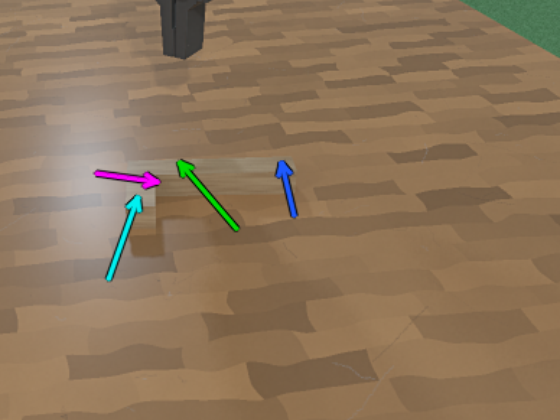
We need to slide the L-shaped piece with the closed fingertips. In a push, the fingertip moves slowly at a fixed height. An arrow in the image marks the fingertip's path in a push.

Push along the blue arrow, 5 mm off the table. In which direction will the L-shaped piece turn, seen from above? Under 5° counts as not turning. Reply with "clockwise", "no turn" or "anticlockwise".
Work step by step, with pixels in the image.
The push goes from (294, 215) to (281, 163).
In the image, it goes mostly up.
The center of mass is at (194, 182).
The push's line passes right of the center of mass.
Pushing up, right of the center of mass, turns it counterclockwise.
Answer: anticlockwise
